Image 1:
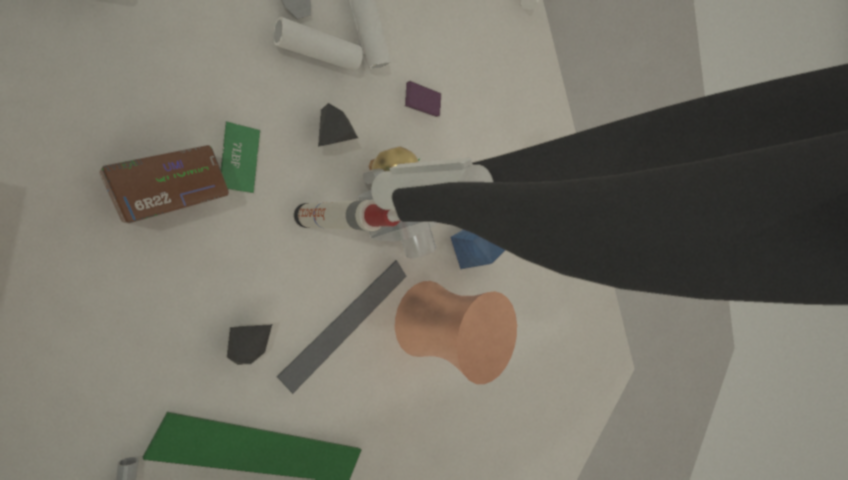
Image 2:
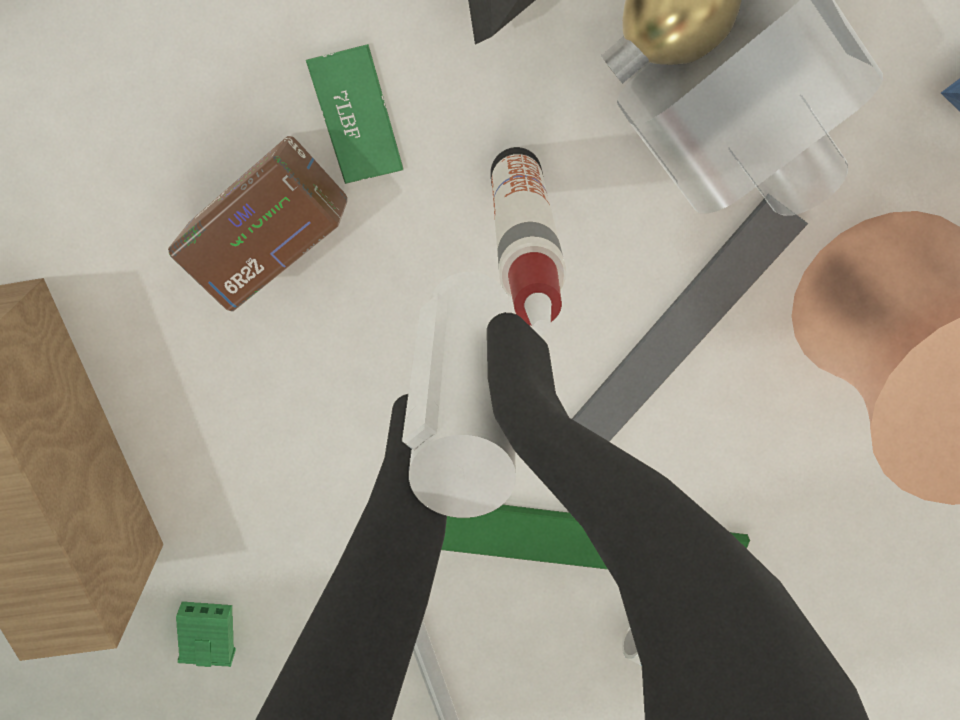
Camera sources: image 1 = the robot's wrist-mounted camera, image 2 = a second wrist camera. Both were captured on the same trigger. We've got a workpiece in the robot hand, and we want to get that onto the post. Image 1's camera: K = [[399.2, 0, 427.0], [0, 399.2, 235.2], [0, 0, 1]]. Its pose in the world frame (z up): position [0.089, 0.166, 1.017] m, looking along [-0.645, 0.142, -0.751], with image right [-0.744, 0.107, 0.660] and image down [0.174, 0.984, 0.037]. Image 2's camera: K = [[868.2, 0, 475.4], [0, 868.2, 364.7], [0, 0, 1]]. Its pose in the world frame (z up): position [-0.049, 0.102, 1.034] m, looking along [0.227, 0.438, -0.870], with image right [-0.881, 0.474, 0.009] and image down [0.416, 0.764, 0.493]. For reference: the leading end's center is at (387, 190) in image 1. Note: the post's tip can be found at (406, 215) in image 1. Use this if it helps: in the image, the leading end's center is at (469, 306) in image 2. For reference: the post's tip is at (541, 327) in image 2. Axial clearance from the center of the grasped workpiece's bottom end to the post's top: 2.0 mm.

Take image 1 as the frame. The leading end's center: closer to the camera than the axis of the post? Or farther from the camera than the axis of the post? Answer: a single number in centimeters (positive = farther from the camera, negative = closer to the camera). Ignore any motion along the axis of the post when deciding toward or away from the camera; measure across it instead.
-1.16
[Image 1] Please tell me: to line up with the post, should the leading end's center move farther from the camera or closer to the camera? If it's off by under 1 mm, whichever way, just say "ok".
farther
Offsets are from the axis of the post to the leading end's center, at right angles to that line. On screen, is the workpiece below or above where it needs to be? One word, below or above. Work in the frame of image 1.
above
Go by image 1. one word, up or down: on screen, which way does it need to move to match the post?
down
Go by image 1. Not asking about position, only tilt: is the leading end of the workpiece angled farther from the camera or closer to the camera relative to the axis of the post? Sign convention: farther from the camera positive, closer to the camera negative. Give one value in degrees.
2.4
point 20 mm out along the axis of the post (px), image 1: (436, 215)
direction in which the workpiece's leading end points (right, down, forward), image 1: [-0.63, -0.08, 0.77]
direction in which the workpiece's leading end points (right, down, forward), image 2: [0.01, -0.54, 0.84]
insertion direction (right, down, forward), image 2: [-0.01, -0.49, 0.87]
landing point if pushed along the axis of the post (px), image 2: (469, 302)
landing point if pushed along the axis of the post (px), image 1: (384, 190)
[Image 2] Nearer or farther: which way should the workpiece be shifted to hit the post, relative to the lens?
Farther
